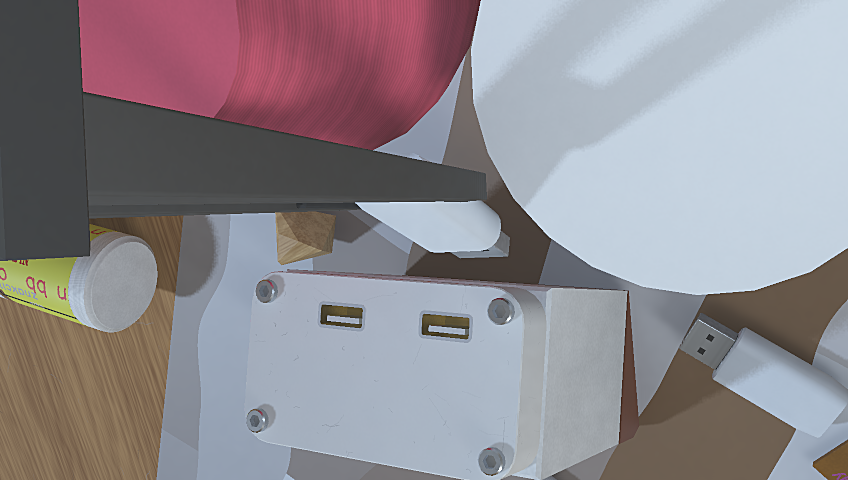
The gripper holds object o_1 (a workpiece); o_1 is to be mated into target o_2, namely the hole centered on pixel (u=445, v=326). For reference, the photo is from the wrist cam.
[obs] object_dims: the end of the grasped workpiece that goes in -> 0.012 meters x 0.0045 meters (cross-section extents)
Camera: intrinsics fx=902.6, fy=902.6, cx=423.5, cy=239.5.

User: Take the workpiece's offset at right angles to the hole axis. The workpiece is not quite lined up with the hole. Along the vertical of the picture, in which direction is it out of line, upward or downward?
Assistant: Upward
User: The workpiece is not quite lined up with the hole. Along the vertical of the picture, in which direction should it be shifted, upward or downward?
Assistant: Downward
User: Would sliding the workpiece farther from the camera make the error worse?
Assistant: No
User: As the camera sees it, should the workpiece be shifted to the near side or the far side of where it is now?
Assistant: the far side
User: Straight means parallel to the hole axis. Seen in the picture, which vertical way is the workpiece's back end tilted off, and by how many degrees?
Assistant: Up, 14°
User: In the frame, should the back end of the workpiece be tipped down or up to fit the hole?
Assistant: down
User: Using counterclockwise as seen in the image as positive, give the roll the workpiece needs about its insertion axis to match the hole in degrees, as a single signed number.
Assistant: -5
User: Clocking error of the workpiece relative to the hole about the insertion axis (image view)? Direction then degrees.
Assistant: CCW 5 deg
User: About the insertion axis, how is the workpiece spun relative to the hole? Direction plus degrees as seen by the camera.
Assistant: CCW 5°
